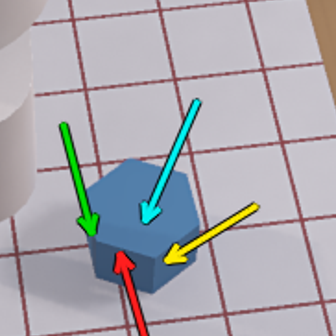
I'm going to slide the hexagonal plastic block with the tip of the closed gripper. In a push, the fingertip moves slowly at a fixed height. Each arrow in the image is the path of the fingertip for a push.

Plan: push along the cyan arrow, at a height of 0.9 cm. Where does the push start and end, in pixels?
From (197, 102) to (145, 220)

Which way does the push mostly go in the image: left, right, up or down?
down

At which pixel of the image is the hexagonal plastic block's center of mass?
(140, 226)

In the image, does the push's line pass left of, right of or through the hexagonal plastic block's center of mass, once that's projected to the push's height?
Through it

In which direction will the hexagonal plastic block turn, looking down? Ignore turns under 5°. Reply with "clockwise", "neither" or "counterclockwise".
neither
